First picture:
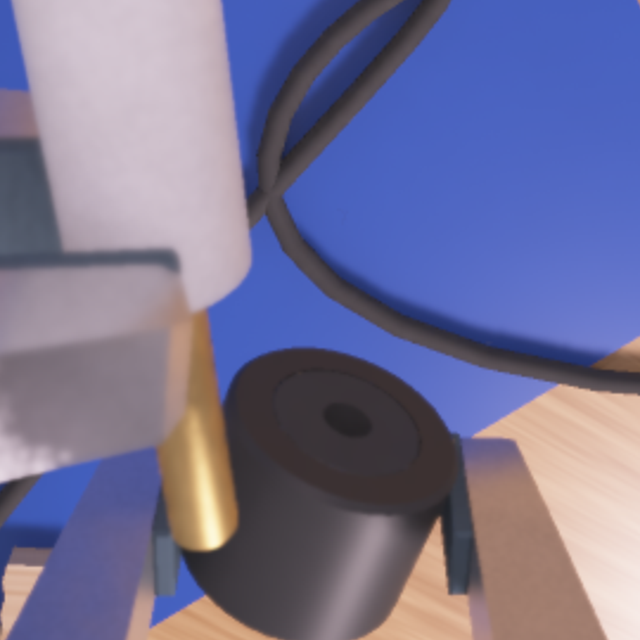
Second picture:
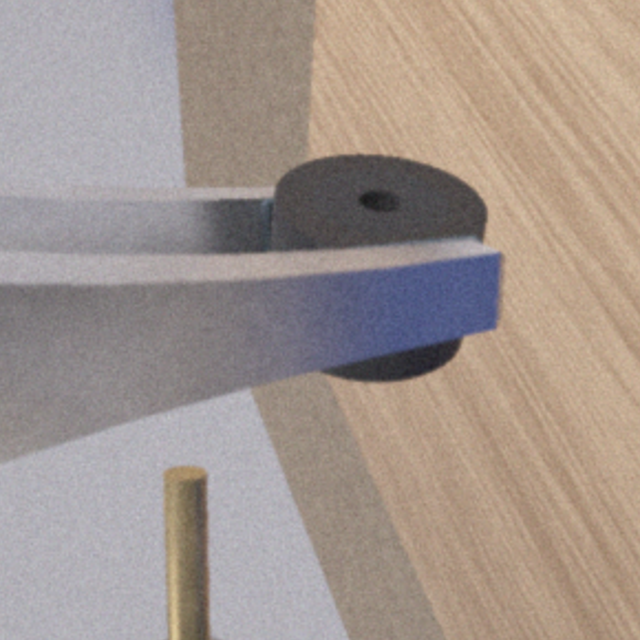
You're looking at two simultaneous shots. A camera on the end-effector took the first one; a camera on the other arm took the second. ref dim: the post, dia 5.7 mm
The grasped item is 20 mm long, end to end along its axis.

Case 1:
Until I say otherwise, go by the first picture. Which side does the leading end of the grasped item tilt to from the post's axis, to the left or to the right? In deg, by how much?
right, 24°
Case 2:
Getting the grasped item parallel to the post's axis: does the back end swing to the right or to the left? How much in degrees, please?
right, 24°
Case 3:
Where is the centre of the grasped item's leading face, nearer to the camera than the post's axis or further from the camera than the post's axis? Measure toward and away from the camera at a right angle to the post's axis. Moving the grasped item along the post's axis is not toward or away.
further
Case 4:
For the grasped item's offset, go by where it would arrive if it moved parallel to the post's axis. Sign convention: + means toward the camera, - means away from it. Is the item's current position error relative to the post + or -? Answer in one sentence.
The error is -.
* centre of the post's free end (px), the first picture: [204, 524]
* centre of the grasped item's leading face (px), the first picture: [347, 419]
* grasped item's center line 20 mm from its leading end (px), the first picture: [292, 548]
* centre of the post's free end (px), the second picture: [185, 472]
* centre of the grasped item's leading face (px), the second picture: [363, 326]
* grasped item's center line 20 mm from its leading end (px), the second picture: [380, 202]
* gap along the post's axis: 1.5 cm
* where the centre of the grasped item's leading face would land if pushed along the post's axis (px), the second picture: [361, 427]
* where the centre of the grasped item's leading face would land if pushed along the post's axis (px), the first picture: [338, 312]
